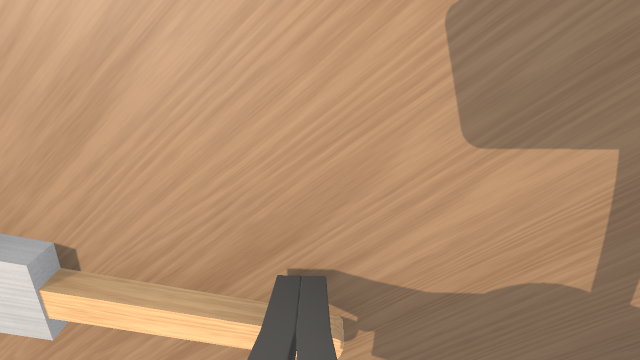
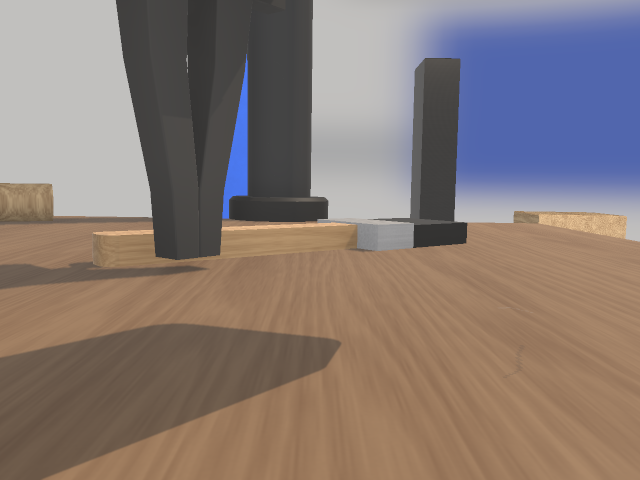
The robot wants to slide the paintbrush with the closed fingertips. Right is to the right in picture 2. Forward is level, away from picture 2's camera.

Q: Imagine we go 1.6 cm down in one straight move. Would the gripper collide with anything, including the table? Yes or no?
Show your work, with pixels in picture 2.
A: Path of the gripper's tip: [188, 255] to [188, 298]
Height above the table: 0.5 cm to -1.1 cm
After 0.6 cm, a finger hits the table at [198, 272].
Answer: Yes
